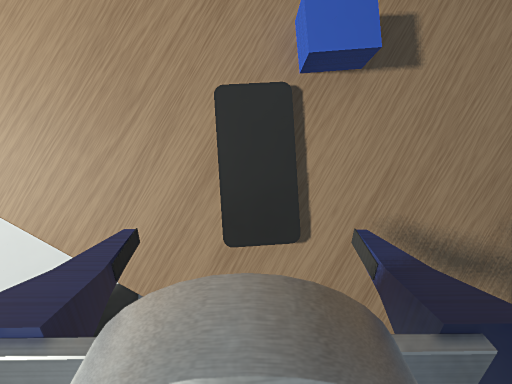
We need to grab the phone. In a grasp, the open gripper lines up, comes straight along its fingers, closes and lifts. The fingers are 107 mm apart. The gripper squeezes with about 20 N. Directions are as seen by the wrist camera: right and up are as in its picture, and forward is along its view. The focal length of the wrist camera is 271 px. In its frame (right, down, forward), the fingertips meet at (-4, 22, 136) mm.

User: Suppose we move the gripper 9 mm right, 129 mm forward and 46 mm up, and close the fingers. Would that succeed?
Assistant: Yes.

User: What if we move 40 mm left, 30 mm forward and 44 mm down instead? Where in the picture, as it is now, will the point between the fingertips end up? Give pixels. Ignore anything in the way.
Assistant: (183, 299)

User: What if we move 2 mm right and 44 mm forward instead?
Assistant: (252, 224)

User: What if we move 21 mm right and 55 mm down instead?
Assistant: (289, 344)

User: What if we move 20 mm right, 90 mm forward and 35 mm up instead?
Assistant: (274, 176)
